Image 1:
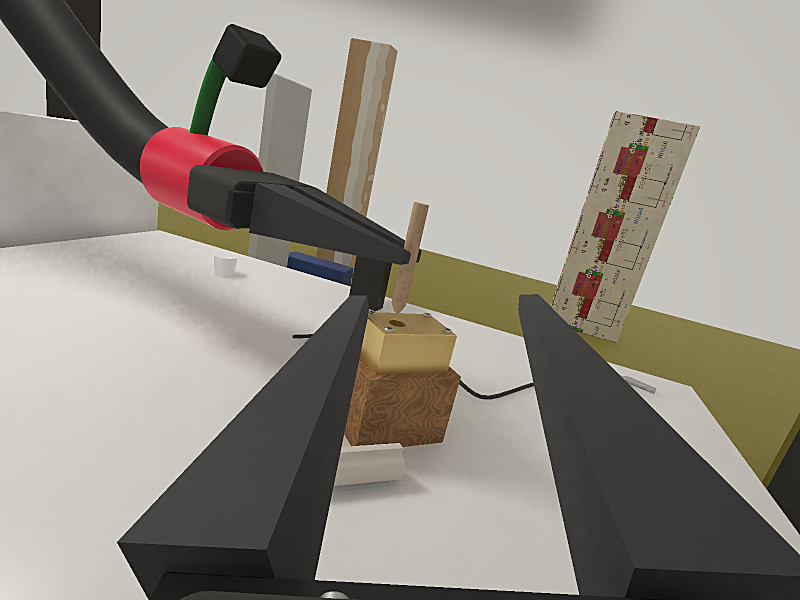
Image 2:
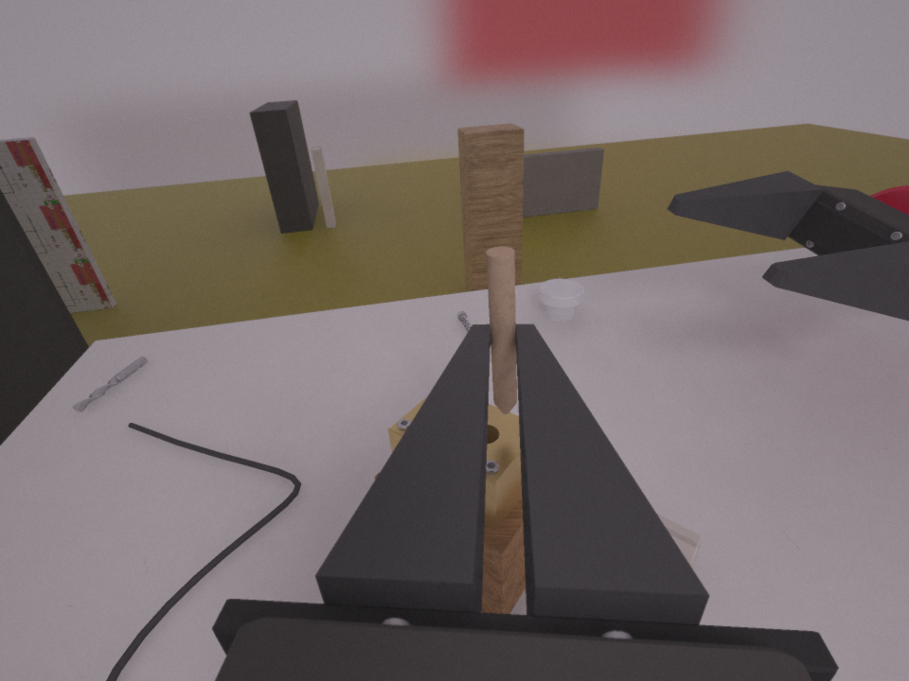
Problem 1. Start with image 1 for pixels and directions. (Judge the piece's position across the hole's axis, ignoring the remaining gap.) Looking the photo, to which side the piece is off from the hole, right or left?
Left

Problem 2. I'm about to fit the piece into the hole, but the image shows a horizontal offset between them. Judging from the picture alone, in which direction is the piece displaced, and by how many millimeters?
Left, 1.9 mm.

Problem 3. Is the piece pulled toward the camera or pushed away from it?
pulled

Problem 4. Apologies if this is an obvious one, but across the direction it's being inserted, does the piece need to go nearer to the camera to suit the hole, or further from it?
further

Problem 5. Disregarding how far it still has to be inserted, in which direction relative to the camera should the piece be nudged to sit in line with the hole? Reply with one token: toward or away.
away

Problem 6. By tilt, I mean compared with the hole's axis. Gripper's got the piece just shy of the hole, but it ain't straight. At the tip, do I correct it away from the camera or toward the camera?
Away

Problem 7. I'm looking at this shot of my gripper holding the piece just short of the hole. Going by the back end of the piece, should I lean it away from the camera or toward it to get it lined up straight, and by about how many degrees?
Toward the camera, 2°
